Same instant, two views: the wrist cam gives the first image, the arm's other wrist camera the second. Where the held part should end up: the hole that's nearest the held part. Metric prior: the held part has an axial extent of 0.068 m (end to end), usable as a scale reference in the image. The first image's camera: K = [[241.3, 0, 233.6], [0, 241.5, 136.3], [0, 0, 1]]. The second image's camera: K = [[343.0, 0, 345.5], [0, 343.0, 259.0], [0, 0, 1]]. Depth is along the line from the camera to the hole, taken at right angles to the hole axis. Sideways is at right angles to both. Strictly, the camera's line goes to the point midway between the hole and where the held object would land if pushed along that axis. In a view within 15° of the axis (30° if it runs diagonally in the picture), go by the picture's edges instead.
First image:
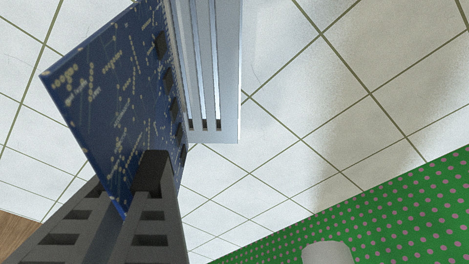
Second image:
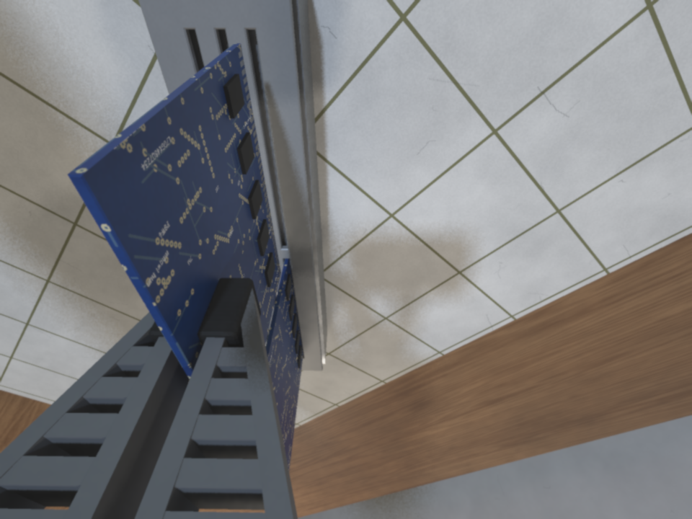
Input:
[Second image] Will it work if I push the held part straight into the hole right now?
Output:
Yes. It's lined up and straight, so guide it straight in.
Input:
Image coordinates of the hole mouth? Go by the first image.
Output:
(182, 70)
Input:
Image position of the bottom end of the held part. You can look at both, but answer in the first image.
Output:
(176, 84)
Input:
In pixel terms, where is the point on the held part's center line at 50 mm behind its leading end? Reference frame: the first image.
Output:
(145, 165)
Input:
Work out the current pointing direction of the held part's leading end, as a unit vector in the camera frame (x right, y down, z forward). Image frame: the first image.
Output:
[0.01, -0.66, 0.75]
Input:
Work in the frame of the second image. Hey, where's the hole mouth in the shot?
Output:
(271, 163)
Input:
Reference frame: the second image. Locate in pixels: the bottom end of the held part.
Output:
(263, 184)
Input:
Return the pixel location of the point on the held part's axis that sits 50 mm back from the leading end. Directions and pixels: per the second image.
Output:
(220, 299)
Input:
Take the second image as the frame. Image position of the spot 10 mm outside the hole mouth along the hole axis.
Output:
(266, 177)
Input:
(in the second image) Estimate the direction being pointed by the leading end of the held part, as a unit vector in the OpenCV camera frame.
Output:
[0.01, -0.67, 0.74]
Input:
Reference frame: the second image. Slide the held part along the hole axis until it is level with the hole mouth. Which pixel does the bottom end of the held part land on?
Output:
(271, 163)
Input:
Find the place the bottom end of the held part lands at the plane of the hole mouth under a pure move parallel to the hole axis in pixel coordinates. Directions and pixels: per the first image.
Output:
(182, 69)
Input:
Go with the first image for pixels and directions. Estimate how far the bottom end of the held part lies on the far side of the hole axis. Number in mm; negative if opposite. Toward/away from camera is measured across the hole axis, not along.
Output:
-0.2
